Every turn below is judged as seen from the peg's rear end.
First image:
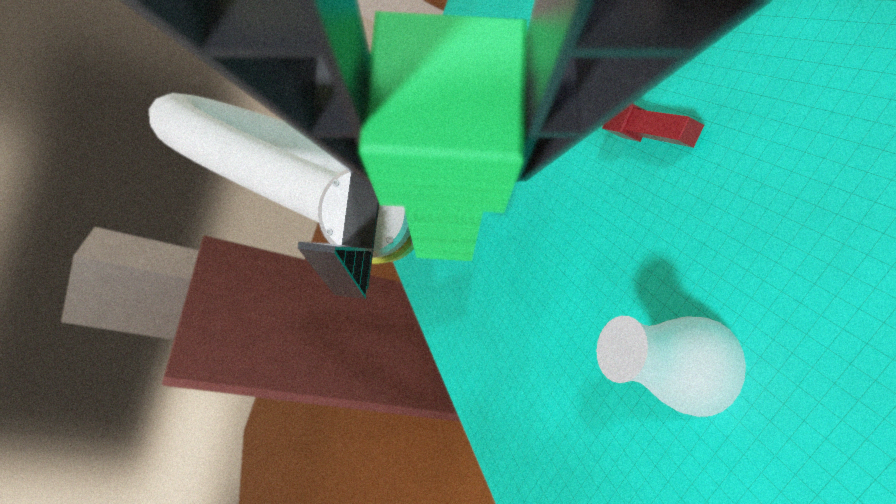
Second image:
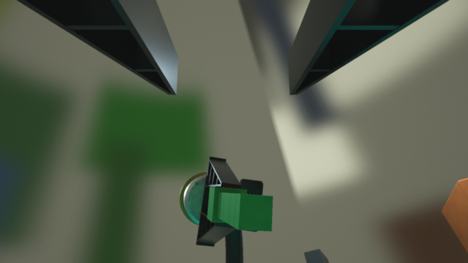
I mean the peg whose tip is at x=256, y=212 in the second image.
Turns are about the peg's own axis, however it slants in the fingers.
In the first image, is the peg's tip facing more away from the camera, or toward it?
Away
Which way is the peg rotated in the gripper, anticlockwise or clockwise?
Clockwise
